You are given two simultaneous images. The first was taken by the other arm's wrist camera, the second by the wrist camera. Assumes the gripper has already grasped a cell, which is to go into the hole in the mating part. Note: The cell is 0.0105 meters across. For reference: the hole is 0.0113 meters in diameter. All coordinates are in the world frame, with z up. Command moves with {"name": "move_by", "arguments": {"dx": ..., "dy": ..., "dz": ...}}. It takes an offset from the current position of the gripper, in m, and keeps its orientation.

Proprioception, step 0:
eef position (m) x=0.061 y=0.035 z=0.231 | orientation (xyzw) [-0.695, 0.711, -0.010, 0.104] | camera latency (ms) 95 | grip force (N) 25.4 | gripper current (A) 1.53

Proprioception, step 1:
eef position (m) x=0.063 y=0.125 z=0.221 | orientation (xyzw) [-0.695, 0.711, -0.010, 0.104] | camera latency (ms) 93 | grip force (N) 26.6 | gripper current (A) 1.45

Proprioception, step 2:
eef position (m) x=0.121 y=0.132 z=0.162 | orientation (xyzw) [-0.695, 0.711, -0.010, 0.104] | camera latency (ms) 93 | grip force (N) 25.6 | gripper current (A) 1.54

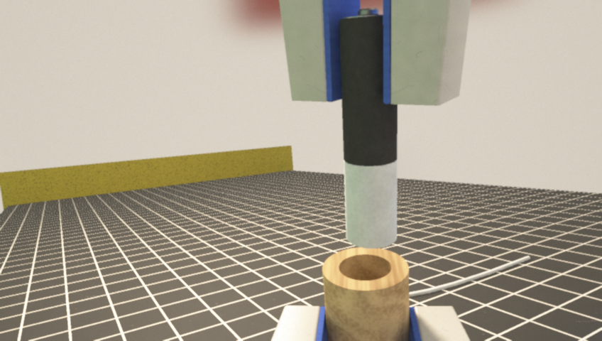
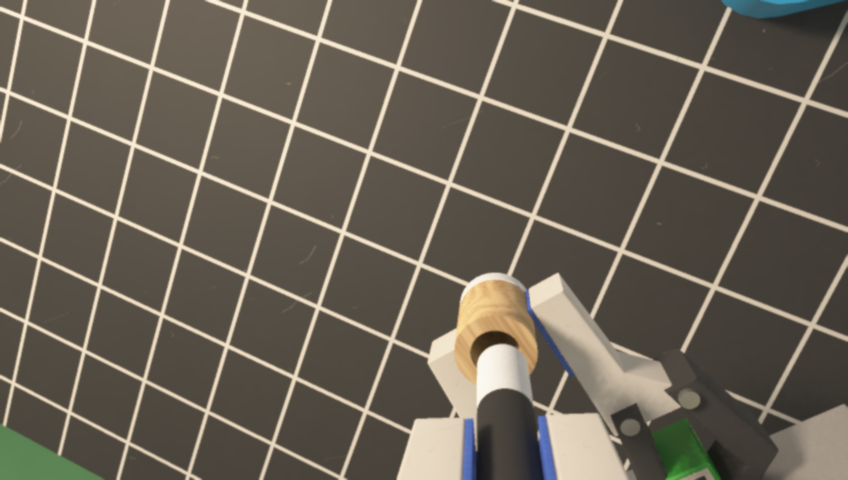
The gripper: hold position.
{"name": "move_by", "arguments": {"dx": 0.000, "dy": 0.000, "dz": 0.000}}
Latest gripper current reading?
1.54 A
